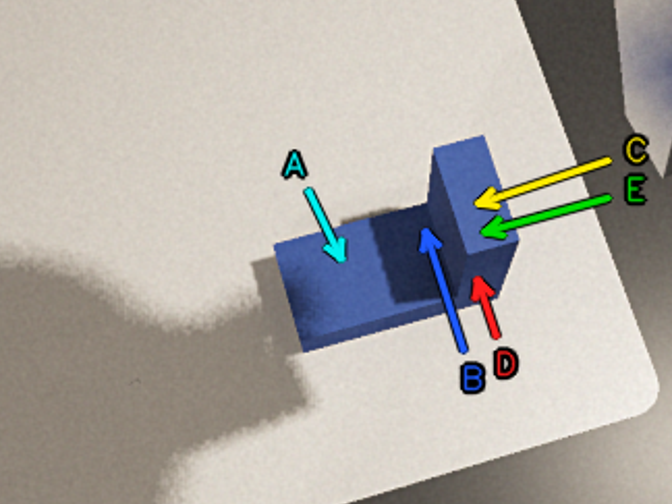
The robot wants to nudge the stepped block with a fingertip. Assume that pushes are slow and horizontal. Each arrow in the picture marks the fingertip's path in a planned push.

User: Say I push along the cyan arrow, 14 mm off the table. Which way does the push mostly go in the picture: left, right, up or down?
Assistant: down

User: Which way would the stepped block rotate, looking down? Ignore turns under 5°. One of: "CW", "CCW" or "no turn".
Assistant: CCW
